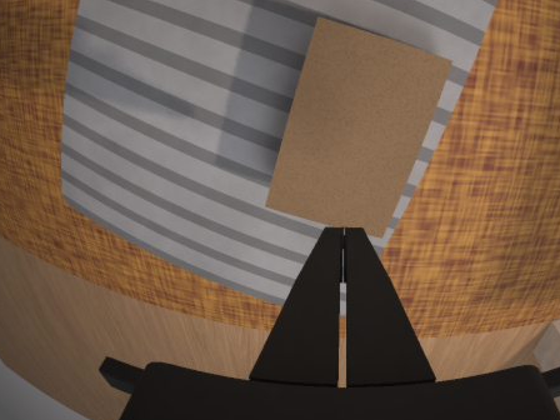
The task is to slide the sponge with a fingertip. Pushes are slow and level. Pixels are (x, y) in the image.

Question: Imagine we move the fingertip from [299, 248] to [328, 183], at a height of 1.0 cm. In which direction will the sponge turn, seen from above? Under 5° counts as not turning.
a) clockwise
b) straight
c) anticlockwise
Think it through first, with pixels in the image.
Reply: In the image, it goes mostly up.
The center of mass is at [353, 130].
The push's line passes through the center of mass.
Pushing up, through the center of mass, slides it with almost no turn.
Answer: b
